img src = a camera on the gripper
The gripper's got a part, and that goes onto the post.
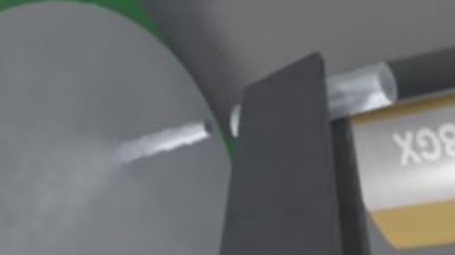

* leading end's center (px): [241, 124]
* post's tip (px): [208, 127]
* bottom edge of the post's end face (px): [210, 135]
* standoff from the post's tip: 7.7 mm
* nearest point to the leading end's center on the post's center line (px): [234, 119]
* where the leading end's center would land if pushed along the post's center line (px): [215, 131]
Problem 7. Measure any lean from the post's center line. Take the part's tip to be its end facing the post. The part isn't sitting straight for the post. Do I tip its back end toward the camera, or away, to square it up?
Away
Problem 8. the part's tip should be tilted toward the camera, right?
yes
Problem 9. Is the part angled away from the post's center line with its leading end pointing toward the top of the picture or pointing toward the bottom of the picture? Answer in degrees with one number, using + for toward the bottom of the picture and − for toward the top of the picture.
0
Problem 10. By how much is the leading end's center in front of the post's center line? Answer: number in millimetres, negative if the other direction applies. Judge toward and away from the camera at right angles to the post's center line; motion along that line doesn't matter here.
-2.4
